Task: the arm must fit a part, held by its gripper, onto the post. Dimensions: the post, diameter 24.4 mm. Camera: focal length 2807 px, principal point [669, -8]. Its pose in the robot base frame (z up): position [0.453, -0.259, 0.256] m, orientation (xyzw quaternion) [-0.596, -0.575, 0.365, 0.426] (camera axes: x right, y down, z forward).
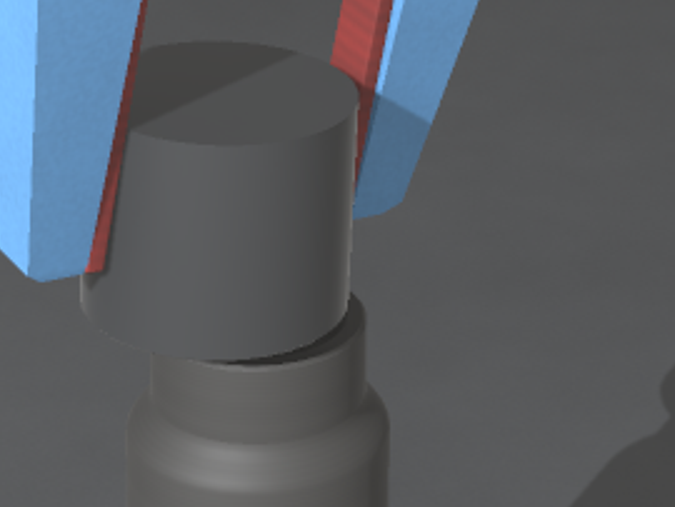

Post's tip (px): [258, 314]
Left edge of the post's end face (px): [154, 316]
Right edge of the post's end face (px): [362, 312]
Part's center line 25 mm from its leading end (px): [222, 93]
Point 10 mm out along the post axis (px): [258, 235]
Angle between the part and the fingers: 8 degrees
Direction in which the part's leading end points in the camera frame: [-0.09, 0.94, 0.34]

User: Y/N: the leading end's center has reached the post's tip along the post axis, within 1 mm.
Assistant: No
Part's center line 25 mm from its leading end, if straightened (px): [214, 95]
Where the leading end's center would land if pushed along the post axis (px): [215, 328]

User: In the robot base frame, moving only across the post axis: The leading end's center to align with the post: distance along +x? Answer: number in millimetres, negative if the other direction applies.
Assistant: -3.4

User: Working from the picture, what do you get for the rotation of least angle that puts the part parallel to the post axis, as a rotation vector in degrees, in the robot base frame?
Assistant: [2, 2, 0]

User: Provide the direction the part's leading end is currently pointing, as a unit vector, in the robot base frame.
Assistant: [0.03, -0.03, -1.00]

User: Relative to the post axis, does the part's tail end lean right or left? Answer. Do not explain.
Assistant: Right

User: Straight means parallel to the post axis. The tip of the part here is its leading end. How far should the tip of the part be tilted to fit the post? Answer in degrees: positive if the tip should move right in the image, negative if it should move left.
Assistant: +2°

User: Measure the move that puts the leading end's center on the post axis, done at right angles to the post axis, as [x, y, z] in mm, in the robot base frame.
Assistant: [-3.4, 4.6, 0.0]

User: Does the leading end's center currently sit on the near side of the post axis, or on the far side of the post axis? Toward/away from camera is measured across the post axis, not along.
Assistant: Near side

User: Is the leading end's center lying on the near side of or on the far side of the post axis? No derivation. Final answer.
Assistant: Near side

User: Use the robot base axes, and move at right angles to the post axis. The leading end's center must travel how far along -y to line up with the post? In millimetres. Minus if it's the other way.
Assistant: -4.6
